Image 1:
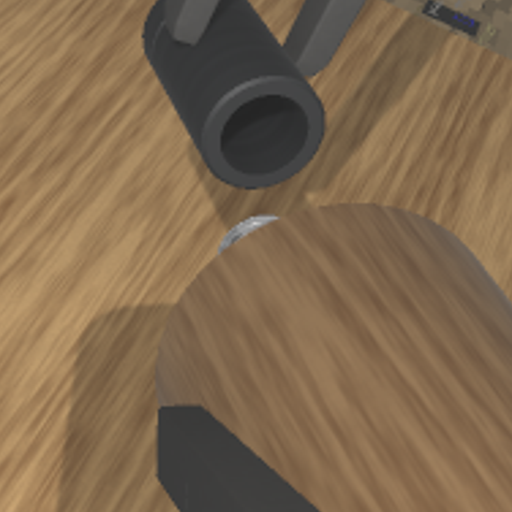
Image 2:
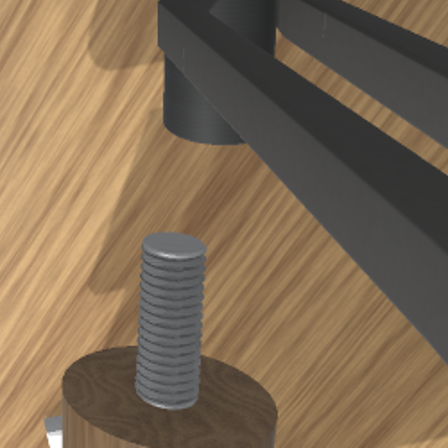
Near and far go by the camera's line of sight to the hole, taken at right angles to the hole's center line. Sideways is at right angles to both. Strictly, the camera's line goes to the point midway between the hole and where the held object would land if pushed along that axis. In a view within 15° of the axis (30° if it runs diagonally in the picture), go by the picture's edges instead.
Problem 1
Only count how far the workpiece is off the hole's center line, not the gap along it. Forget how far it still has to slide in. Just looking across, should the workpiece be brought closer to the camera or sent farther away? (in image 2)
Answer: closer
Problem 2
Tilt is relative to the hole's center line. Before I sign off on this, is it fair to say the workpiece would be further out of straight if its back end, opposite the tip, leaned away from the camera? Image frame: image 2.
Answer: No
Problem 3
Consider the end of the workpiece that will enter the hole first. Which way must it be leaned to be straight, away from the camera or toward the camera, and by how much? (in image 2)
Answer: Toward the camera, 5°
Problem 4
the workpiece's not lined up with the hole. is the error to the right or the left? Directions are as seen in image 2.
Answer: to the left
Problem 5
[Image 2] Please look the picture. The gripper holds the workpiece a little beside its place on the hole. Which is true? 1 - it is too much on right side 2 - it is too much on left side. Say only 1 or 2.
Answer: 2
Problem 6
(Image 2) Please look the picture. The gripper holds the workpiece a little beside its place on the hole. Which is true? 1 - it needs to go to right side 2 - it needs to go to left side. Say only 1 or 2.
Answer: 1
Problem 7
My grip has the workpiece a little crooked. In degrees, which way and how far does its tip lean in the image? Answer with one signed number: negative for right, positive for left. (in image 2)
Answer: -2°
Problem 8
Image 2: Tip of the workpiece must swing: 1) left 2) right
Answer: 1
